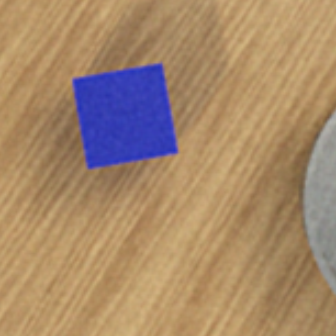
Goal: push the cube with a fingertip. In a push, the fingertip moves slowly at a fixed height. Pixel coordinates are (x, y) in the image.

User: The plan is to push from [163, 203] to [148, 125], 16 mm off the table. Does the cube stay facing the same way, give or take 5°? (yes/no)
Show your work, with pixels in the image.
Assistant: In the image, it goes mostly up.
The center of mass is at [124, 117].
The push's line passes right of the center of mass.
Pushing up, right of the center of mass, turns it counterclockwise.
Answer: no
